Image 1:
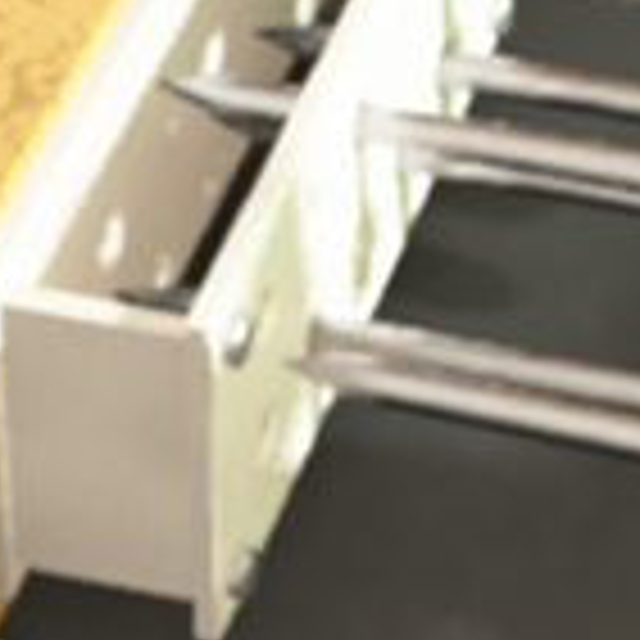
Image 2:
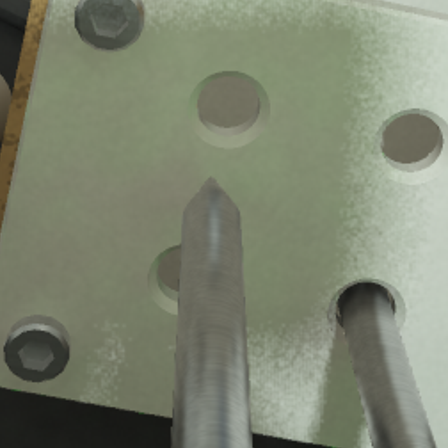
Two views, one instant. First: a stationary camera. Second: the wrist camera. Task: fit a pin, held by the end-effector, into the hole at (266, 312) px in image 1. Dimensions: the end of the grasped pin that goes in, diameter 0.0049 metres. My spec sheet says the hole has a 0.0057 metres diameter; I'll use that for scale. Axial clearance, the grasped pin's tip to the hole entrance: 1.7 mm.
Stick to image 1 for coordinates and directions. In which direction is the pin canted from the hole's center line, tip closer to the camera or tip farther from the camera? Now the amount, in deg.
farther, 1.3°

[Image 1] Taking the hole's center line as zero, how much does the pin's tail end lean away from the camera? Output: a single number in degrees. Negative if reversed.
-1.3

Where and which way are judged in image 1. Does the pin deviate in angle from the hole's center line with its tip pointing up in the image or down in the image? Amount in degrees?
up, 1.1°

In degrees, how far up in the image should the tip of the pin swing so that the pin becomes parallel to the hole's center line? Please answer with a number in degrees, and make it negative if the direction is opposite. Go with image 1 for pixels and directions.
-1.1

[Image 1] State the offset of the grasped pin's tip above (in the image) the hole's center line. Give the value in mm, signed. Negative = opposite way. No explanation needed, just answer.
-5

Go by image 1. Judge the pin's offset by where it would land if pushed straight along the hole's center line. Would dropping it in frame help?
No

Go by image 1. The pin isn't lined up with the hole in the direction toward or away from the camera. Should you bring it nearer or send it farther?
Nearer

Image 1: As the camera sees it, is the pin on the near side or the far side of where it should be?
the far side
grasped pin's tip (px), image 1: x=282, y=361
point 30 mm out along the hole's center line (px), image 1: x=547, y=366
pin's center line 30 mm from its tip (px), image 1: x=558, y=420
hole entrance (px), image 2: x=228, y=109
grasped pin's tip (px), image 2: x=211, y=180
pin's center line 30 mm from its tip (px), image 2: x=211, y=388
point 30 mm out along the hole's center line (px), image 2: x=249, y=291
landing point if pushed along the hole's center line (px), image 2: x=210, y=172
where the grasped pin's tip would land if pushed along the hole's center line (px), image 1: x=266, y=358
